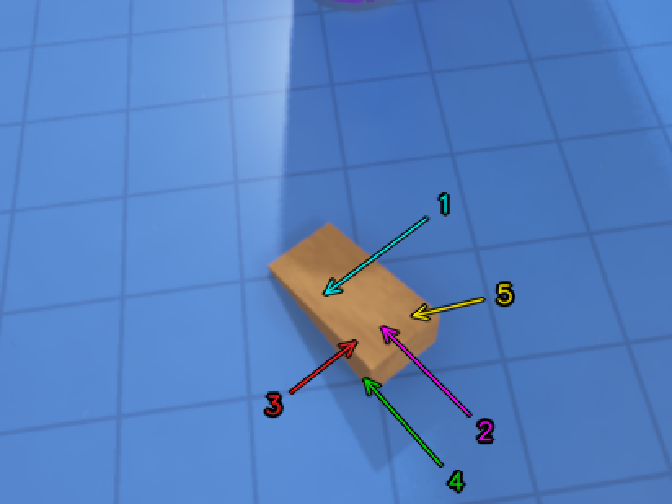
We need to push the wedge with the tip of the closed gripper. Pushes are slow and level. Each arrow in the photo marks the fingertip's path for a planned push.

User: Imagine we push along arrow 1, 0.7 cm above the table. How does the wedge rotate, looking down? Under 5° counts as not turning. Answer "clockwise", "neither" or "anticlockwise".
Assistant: anticlockwise
